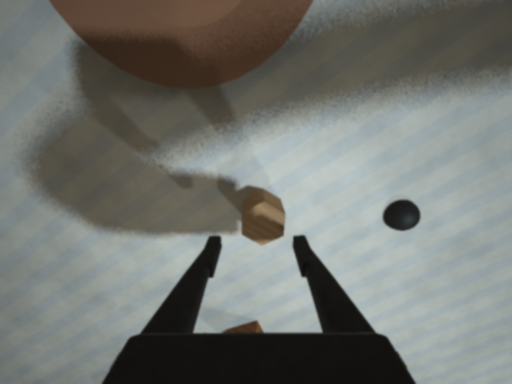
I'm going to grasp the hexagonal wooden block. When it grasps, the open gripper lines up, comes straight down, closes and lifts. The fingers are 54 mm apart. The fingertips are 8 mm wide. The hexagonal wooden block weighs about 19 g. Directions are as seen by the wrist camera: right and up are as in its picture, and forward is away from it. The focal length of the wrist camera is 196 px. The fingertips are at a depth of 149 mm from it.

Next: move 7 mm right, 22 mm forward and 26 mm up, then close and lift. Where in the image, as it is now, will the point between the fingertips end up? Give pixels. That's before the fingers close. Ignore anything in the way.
(265, 205)

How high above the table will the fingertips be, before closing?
11 mm

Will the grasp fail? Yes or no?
No

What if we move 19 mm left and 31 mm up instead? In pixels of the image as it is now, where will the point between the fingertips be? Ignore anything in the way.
(231, 201)

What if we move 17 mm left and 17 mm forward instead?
(237, 236)

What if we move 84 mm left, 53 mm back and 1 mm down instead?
(86, 271)

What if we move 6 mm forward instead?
(257, 239)

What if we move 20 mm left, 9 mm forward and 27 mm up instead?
(232, 205)
